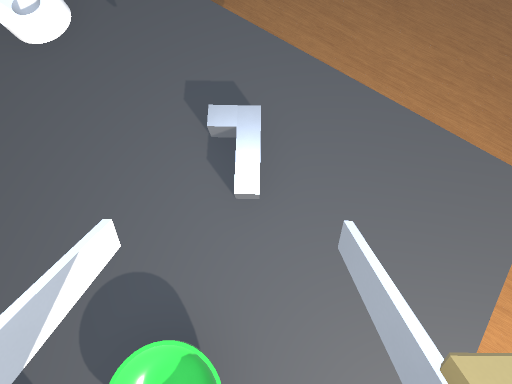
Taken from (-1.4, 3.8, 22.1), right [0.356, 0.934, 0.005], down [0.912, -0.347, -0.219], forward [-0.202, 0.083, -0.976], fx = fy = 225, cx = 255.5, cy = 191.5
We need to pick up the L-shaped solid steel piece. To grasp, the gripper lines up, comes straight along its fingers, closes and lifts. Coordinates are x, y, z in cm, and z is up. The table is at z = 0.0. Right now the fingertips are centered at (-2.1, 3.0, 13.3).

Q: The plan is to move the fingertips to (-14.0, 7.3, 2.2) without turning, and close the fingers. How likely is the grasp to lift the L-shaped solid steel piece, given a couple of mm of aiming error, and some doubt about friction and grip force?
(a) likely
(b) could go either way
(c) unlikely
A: b

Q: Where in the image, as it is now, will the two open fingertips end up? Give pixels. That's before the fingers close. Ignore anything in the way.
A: (199, 106) and (285, 107)
